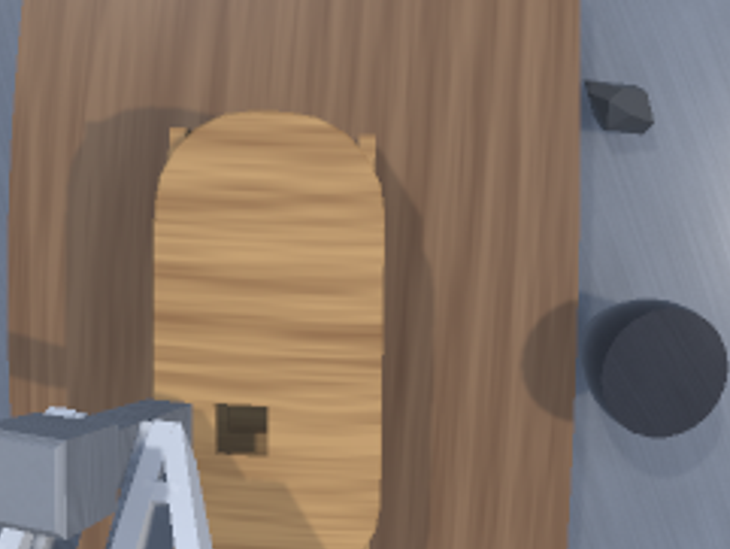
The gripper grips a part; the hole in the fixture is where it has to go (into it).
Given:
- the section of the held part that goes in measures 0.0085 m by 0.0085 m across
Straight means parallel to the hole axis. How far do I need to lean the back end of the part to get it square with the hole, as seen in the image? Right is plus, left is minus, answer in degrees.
4.1°

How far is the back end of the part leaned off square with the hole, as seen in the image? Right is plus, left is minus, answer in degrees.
-4.1°

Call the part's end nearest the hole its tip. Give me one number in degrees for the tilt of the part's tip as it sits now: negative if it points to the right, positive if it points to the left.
-4.1°

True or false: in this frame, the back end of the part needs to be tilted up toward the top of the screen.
False

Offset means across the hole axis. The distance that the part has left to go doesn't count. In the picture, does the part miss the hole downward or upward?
It misses upward in the picture.

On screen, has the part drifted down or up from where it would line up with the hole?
Up

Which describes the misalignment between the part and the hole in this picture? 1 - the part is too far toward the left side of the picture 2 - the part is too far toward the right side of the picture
1
